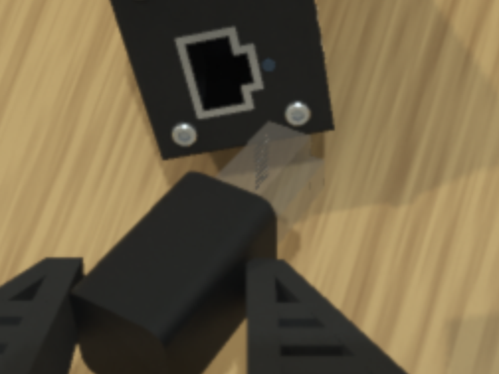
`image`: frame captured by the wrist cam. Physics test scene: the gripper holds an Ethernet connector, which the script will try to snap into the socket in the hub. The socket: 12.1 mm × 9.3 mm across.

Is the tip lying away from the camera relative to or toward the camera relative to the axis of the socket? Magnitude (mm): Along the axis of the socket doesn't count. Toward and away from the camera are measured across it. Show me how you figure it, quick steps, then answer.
Tip at [290, 160], socket at [215, 74]
Gap along the axis ≈ 22.6 mm
Pushed straight in, it lands at [285, 82]
Its miss has a component of 8.0 px away from the camera
Scale that way ≈ 5.7 px/mm
Offset = 8.0 / 5.7 = 1.4 mm
So: away, 1.4 mm
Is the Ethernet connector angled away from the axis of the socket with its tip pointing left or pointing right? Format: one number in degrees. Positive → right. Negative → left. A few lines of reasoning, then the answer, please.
Tip at [290, 160]
30 mm back along its center line: [166, 303]
If it were straight, that would be at [299, 309]
The difference has a component of 134.9 px left
At about 8.67 px/mm, that's 134.9 / 8.67 = 15.6 mm
Its rear end leans asin(15.6 / 30) = 31° that way, so its tip points right
So: 31
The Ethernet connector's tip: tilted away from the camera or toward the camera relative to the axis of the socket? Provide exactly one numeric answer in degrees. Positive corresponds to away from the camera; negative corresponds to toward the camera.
-7
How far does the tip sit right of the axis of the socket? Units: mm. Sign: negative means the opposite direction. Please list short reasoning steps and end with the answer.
Tip at [290, 160], socket at [215, 74]
Gap along the axis ≈ 22.6 mm
Pushed straight in, it lands at [285, 82]
Its miss has a component of 69.4 px right
Scale that way ≈ 6.29 px/mm
Offset = 69.4 / 6.29 = 11.0 mm
So: 11.0
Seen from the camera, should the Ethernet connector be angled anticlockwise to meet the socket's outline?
Yes
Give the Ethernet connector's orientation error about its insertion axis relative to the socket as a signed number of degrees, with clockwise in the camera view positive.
12°
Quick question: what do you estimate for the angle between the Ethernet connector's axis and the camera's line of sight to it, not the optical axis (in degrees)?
48°
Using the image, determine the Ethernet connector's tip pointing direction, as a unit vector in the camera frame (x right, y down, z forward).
[0.51, -0.64, 0.57]
